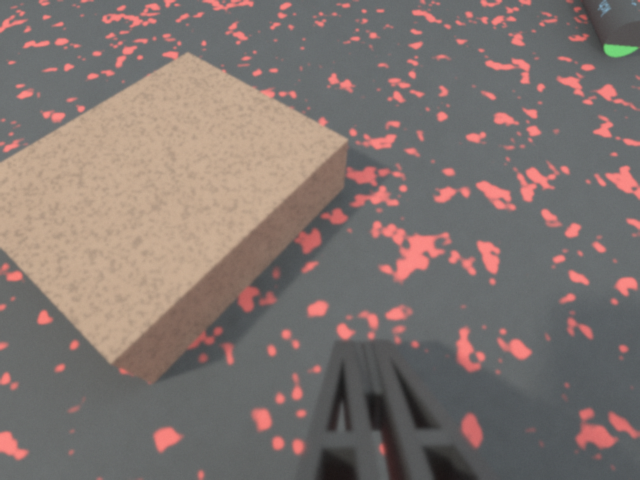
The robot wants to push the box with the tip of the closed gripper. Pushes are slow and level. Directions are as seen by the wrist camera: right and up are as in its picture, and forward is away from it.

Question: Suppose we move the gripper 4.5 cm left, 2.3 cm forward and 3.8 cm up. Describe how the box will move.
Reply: It slides along with almost no turn.

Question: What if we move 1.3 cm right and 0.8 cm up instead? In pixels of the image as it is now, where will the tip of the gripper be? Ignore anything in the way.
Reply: (418, 322)
